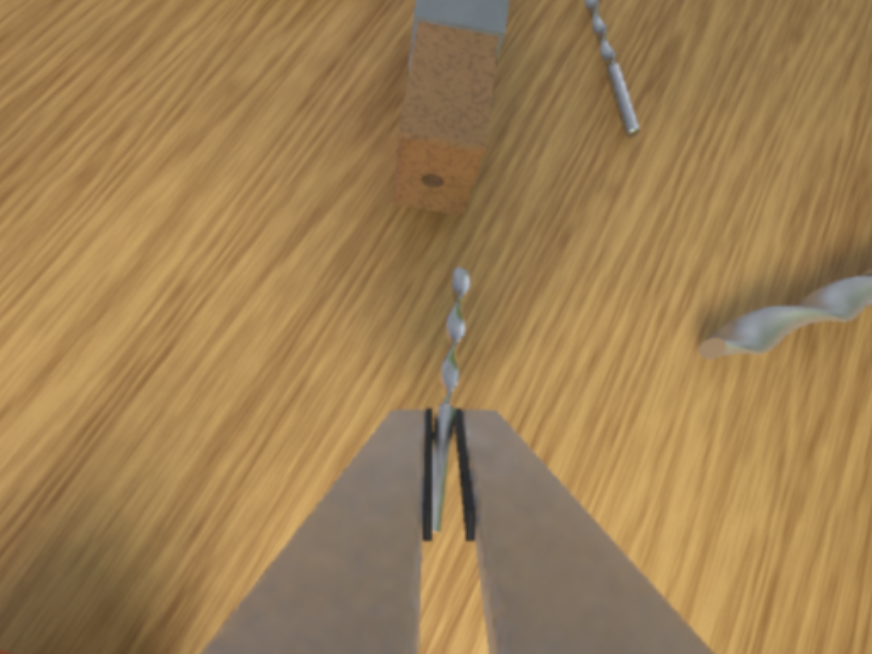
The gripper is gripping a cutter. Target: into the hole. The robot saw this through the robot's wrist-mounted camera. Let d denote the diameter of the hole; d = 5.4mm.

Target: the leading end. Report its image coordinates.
[462, 270]

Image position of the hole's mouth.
[432, 180]

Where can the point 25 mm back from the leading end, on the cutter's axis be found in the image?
[448, 386]

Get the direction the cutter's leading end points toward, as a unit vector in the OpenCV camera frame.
[0.13, -0.95, 0.29]

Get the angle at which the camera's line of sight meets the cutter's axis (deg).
67.7

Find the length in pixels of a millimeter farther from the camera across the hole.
2.5

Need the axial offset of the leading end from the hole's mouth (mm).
23.5

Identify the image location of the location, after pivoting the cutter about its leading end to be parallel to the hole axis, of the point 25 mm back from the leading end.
[448, 385]

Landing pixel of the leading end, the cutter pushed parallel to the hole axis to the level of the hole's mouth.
[473, 177]

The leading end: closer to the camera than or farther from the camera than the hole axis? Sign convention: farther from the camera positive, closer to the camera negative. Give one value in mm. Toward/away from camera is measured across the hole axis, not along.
-3.6

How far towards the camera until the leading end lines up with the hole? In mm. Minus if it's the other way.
-3.6

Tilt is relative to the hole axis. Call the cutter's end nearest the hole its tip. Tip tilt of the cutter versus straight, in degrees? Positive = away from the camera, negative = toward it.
-3.0°

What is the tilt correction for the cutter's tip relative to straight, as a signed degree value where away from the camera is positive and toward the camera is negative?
+3.0°
